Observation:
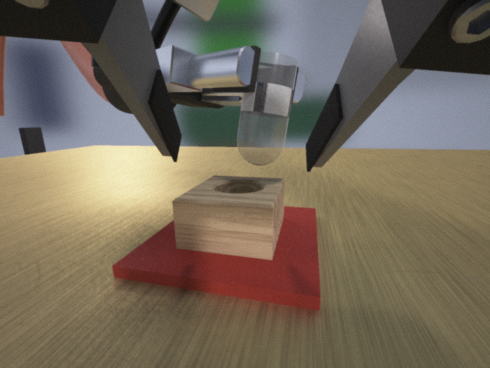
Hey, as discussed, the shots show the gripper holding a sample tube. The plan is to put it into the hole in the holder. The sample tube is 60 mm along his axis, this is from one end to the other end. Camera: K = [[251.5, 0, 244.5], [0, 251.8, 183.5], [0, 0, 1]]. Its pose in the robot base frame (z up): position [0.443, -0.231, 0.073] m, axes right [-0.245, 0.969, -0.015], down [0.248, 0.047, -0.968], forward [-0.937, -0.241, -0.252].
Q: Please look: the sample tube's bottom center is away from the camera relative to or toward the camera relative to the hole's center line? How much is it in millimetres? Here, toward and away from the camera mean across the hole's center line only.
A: Unclear from this view: somewhere between 2 mm away and 13 mm away. A closer look or another angle would help.
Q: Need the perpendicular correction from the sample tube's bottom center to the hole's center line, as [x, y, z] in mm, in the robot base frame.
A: [7.7, -9.7, 0.0]
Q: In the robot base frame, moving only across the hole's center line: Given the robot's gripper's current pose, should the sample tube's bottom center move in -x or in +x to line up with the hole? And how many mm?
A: +x, 8 mm
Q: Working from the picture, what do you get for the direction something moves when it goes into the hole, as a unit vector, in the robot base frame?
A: [0.00, 0.00, -1.00]
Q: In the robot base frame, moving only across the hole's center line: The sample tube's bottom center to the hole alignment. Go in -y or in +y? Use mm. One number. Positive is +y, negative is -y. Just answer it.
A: -10
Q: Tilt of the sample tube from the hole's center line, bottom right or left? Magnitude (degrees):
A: Left, 9°
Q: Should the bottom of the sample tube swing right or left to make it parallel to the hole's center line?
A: Right
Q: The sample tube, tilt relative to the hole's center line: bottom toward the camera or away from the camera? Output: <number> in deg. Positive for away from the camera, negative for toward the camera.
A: -3
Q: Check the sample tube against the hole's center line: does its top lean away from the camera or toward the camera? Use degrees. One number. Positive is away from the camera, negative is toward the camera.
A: 3
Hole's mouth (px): (239,185)
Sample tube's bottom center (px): (257,164)
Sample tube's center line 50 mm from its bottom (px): (269,78)
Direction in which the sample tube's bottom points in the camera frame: [-0.13, 0.97, 0.20]
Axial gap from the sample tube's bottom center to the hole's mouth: 12 mm
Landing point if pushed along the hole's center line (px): (257,183)
